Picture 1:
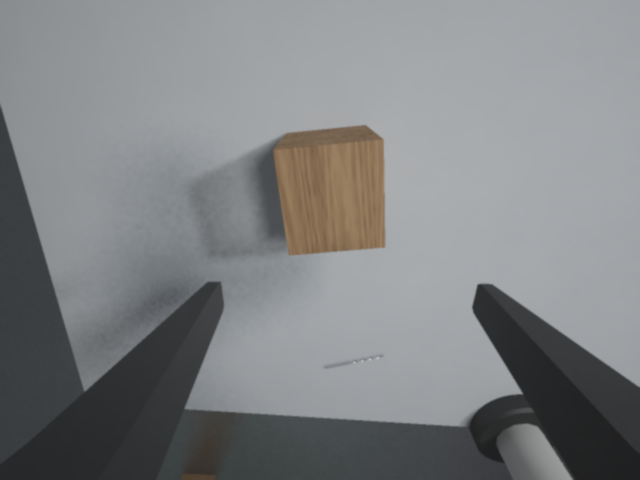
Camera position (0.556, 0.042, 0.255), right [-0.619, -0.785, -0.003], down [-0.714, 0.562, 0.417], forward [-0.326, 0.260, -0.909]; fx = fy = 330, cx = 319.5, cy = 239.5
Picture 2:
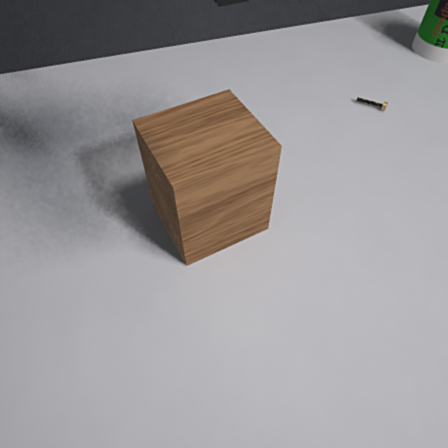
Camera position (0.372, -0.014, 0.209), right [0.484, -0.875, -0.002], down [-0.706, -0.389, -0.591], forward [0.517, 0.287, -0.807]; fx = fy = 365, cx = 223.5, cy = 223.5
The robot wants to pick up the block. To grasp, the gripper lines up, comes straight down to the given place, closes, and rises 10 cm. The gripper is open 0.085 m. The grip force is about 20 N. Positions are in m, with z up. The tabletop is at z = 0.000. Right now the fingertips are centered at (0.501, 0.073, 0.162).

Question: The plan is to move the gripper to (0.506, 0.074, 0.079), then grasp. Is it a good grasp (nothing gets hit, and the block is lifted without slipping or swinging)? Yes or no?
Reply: No

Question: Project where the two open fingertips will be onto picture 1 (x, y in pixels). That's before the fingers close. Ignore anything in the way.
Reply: (256, 204) and (407, 205)

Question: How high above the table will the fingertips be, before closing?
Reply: 0.079 m
